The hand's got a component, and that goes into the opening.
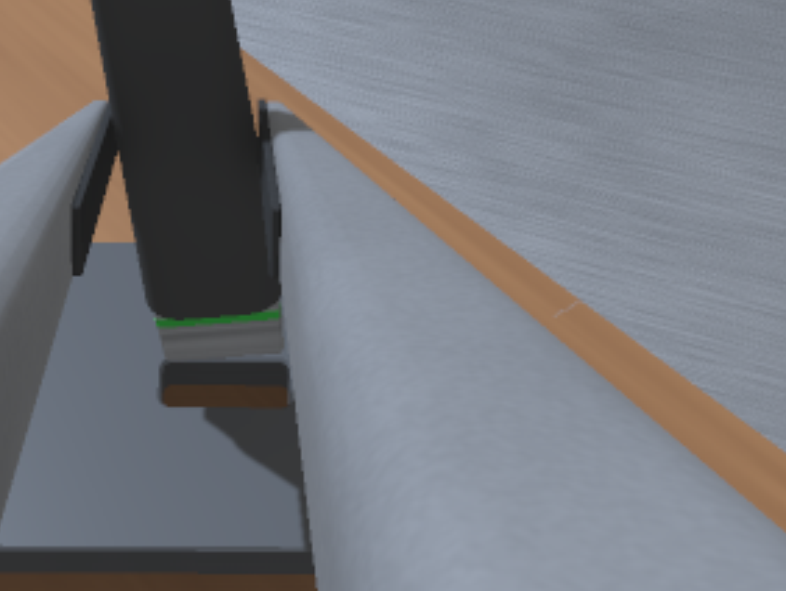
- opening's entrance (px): [226, 382]
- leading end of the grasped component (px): [224, 341]
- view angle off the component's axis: 39 degrees
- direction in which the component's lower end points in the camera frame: [0.11, 0.76, 0.64]
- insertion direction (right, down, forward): [-0.01, 0.77, 0.64]
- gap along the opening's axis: 9.2 mm
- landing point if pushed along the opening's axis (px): [224, 382]
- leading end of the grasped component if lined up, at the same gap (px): [227, 341]
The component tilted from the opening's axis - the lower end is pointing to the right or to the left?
right
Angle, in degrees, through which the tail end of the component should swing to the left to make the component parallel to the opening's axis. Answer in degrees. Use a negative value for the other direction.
-7
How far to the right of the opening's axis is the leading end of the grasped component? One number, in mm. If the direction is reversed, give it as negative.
-0.3
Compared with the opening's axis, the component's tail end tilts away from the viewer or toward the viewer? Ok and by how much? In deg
0 degrees
